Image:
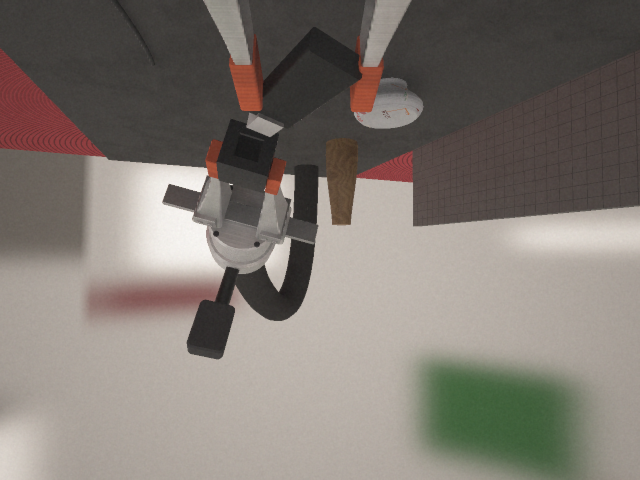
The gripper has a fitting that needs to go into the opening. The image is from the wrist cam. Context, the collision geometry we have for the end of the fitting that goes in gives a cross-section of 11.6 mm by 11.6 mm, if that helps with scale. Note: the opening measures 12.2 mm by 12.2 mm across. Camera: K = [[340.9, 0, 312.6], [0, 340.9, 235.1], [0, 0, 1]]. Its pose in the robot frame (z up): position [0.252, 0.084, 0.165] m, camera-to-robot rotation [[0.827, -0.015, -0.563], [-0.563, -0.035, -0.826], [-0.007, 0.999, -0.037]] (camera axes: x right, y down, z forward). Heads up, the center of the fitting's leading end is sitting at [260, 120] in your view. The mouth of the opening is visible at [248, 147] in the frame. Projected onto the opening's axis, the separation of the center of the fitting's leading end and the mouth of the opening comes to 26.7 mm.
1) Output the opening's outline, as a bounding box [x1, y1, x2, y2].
[233, 133, 263, 161]
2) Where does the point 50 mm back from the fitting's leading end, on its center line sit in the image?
[321, 68]
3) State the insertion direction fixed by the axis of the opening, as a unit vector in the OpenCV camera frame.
[-0.21, 0.23, 0.95]
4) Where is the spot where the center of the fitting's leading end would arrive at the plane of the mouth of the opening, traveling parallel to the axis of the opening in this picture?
[256, 149]
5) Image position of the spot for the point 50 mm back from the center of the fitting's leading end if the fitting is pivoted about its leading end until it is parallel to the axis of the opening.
[270, 30]
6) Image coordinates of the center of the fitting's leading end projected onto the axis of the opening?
[250, 118]
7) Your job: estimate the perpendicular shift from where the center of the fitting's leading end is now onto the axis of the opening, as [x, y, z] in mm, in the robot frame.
[-3.0, 3.0, -0.7]
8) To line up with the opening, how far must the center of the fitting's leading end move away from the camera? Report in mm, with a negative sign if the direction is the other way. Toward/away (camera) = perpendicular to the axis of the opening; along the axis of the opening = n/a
0.4
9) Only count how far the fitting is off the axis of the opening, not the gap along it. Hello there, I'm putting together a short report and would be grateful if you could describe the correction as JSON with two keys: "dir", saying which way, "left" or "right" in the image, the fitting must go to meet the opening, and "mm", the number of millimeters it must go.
{"dir": "left", "mm": 4.3}
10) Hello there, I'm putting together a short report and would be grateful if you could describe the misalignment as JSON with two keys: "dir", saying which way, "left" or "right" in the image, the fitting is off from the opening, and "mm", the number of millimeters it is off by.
{"dir": "right", "mm": 4.3}
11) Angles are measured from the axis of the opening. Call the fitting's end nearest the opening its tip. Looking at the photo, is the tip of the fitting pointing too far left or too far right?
It's pointing too far left.
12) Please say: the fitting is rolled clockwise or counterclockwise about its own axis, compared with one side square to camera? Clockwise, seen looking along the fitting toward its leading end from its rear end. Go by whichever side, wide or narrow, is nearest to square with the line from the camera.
counterclockwise
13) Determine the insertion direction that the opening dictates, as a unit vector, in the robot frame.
[-0.71, -0.67, 0.20]
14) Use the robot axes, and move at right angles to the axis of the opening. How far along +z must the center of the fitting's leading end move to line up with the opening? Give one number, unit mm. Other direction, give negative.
-0.7
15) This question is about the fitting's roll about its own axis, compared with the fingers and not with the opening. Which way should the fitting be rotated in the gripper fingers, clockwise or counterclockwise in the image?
Counterclockwise
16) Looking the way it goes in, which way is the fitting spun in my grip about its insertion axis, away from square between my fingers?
Clockwise
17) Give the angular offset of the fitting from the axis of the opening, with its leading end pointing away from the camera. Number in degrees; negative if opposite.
8
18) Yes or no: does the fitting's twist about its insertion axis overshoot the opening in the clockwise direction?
No
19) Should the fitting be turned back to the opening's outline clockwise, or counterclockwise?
clockwise
